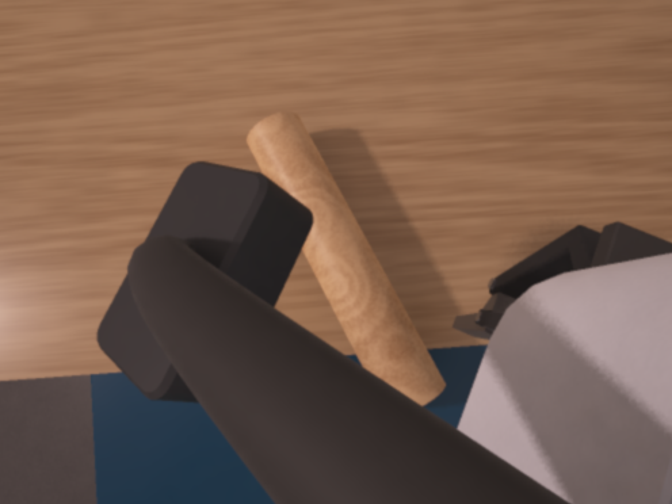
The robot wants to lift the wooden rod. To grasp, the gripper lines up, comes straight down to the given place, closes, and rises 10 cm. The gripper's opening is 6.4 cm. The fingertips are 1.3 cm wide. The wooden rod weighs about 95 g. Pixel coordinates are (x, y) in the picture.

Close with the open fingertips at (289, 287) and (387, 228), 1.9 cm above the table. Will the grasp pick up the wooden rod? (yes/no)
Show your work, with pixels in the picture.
Way in: clear.
The fingers overlap it by 1.6 cm from their tips.
Width at the pads: 3.4 cm
Once gripped, the pads press on it about 5° from head-on.
Weight: about 95 g
Center of mass: (340, 256), 0.0 cm horizontally from the middle of where it's gripped
The pads can hold that.
Answer: yes
